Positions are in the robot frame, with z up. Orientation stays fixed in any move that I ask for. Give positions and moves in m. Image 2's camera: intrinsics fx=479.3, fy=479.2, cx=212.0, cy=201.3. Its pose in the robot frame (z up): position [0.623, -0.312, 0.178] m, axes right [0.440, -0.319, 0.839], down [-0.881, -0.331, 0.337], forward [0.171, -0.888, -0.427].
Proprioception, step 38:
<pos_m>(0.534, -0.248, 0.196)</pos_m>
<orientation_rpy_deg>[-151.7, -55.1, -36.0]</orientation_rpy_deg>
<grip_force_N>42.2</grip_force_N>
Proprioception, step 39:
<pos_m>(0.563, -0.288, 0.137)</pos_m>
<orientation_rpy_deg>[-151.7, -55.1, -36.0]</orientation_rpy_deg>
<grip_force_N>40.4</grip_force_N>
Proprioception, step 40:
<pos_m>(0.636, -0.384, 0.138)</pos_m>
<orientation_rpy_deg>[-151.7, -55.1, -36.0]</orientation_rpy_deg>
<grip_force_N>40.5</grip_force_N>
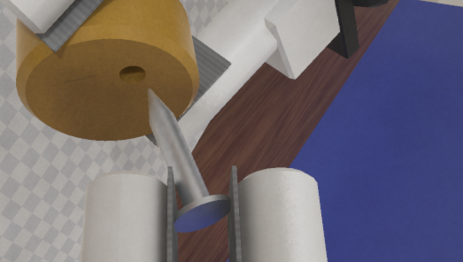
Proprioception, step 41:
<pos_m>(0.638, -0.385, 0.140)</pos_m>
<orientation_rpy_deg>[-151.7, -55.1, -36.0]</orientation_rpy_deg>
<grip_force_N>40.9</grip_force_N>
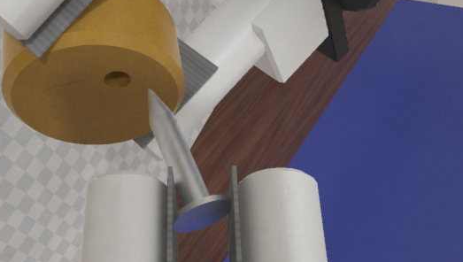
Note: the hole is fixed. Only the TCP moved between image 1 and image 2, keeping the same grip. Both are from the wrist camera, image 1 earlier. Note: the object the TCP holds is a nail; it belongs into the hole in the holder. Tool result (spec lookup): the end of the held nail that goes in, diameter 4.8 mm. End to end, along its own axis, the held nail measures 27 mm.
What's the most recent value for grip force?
40.9 N

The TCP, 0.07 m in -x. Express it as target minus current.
(-0.070, 0.000, 0.000)
